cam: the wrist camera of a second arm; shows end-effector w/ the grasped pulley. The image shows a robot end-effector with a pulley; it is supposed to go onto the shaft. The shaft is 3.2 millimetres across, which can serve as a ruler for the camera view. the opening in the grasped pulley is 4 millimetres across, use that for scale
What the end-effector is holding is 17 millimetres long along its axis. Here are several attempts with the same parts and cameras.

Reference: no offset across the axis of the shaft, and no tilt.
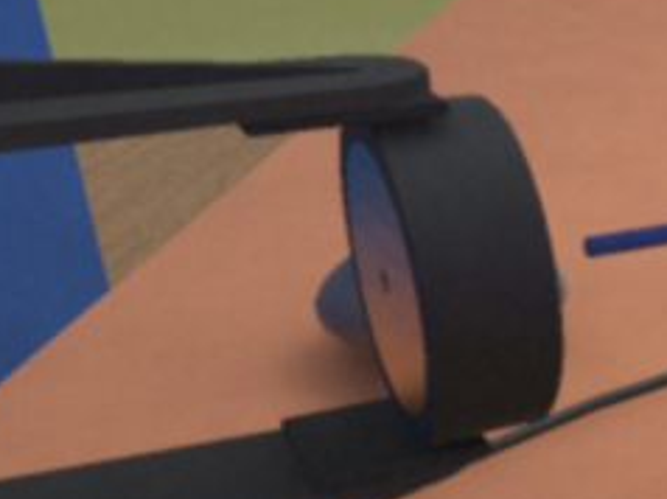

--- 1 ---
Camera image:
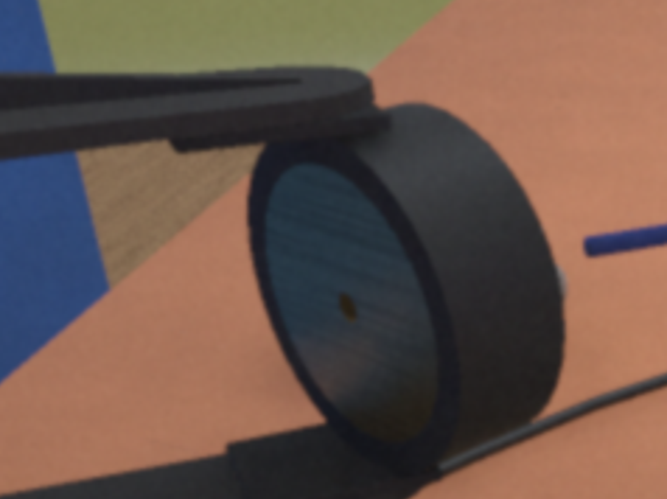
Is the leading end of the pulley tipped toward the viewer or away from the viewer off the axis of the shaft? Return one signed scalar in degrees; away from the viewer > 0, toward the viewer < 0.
19
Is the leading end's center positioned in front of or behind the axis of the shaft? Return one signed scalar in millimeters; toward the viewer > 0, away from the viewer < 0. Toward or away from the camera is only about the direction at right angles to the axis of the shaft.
2
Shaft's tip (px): (585, 247)

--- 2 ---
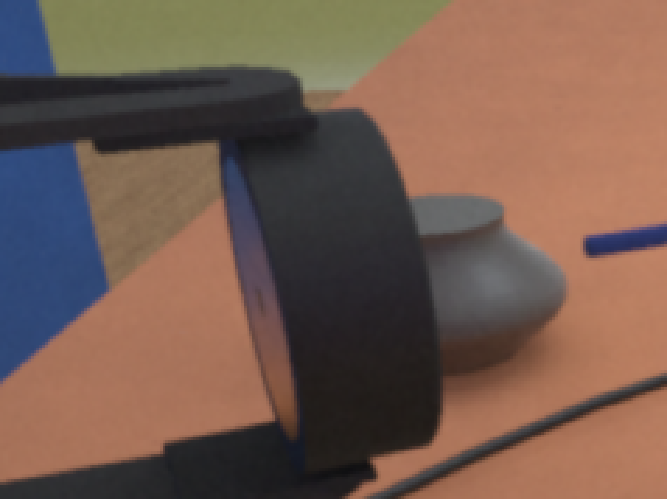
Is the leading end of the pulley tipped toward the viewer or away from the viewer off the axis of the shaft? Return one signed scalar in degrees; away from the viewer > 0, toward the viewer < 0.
0
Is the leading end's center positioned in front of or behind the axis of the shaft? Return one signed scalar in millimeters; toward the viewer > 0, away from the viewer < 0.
0
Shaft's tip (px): (585, 247)

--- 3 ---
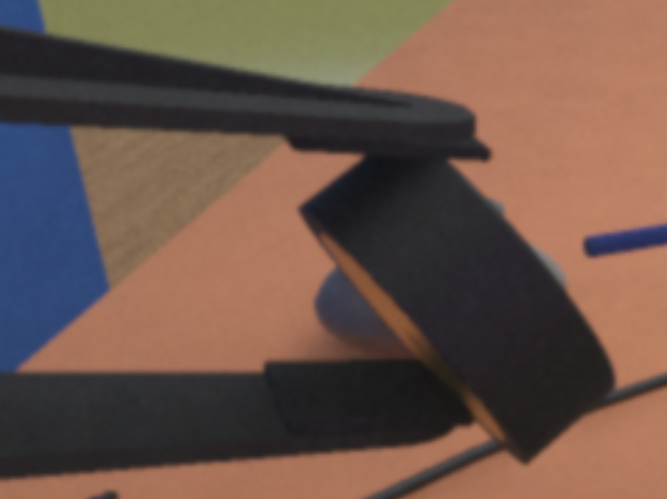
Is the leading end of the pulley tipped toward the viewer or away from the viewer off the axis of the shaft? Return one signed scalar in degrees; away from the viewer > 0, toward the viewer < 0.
-5
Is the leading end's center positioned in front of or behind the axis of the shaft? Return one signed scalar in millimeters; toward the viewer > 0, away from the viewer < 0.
-1
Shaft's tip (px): (585, 247)

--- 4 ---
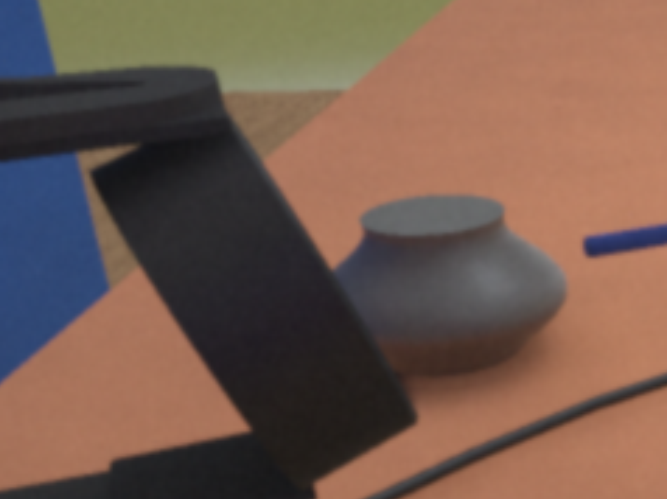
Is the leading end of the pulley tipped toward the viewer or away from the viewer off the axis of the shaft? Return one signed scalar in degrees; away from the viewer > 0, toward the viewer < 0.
-7
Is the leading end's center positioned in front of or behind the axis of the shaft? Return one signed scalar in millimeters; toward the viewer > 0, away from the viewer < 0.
5
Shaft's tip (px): (585, 247)
